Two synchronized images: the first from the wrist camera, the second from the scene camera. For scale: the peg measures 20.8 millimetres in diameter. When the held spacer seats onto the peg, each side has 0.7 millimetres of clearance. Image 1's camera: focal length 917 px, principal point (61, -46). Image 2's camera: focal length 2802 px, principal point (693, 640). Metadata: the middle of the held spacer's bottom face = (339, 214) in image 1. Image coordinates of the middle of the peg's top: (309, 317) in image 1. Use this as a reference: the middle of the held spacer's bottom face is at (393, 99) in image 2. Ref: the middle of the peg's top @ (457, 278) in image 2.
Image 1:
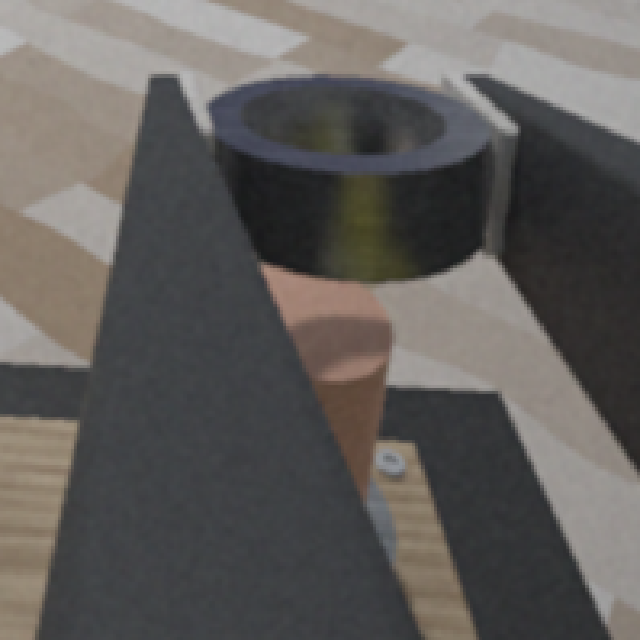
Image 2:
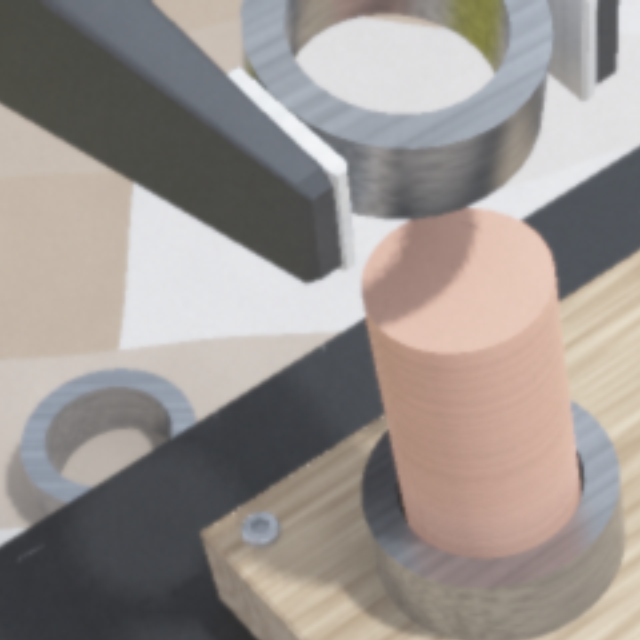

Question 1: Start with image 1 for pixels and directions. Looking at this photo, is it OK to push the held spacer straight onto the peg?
Not yet. Swing the held spacer's top 6° to the right and 10° toward the viewer, pivoting on its bottom. Shift the held spacer 1.9 mm to the left and 6.6 mm away from the viewer. Then push it straight on.
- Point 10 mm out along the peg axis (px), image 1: (317, 255)
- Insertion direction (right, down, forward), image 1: [0.00, 0.93, 0.37]
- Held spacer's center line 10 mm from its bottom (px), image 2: (397, 35)
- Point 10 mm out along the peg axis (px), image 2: (447, 214)
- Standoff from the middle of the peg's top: 21.4 mm
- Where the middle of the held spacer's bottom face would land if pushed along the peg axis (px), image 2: (418, 243)
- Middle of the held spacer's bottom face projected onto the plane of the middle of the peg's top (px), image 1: (319, 358)
